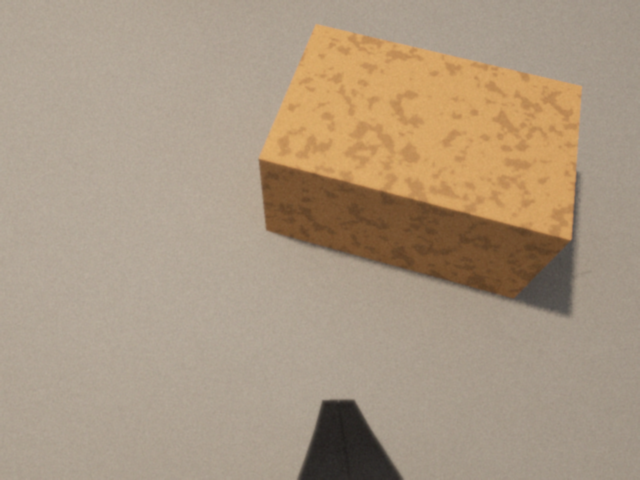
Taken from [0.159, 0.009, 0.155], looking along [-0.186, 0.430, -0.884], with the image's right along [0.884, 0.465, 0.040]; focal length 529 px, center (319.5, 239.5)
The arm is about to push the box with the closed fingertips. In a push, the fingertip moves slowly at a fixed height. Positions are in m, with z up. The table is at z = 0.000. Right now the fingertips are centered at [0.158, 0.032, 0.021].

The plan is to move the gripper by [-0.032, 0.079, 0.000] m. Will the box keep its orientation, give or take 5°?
No

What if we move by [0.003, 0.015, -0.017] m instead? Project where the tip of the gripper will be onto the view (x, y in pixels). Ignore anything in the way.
[366, 385]
